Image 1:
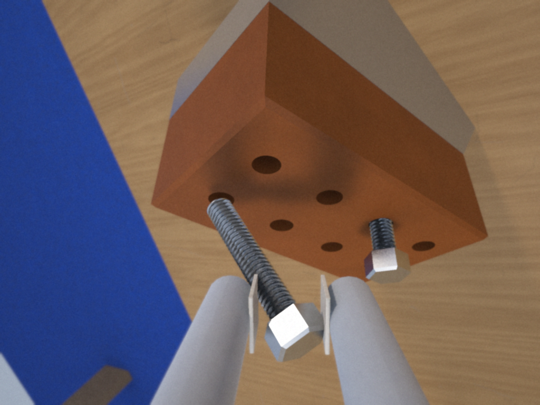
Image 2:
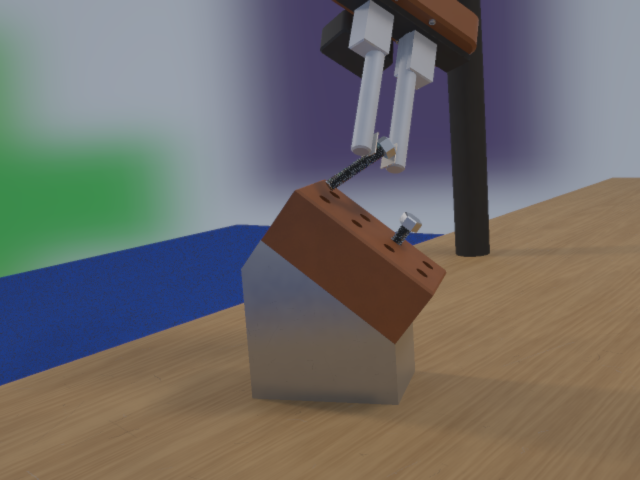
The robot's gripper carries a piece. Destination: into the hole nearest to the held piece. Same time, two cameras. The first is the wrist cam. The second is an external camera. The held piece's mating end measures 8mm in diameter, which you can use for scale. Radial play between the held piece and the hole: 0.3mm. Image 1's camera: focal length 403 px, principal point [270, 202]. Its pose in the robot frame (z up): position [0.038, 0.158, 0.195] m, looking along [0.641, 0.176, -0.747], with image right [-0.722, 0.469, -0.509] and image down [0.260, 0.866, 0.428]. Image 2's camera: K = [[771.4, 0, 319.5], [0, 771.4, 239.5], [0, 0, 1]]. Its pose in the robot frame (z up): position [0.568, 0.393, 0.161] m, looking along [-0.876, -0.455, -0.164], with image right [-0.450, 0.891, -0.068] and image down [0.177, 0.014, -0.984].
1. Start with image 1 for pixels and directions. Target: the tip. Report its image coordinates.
[218, 207]

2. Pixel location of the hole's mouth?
[221, 199]

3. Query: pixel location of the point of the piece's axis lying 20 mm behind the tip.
[248, 254]

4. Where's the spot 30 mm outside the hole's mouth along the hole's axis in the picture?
[211, 287]

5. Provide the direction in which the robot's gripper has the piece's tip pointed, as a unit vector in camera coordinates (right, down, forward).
[-0.48, -0.64, 0.60]

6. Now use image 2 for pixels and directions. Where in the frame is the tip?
[328, 186]

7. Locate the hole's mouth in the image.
[324, 199]

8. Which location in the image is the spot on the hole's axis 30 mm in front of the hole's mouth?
[351, 161]

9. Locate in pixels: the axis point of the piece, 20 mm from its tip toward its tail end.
[354, 169]

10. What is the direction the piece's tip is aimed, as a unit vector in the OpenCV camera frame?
[-0.82, 0.56, -0.11]

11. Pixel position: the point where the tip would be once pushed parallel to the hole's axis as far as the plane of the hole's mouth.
[322, 194]

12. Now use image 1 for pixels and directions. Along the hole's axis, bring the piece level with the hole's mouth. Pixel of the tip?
[220, 188]

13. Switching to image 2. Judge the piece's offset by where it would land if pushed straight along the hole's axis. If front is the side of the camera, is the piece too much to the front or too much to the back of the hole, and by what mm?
Too much to the back, 6 mm.

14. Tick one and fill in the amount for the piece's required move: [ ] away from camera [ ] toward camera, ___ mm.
Toward camera, 6 mm

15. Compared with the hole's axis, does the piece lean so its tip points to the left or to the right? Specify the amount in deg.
21.0 degrees left

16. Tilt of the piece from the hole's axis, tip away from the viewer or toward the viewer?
toward

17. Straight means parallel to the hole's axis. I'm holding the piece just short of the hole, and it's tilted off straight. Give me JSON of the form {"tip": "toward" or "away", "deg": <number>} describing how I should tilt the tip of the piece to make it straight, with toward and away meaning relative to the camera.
{"tip": "away", "deg": 24.0}
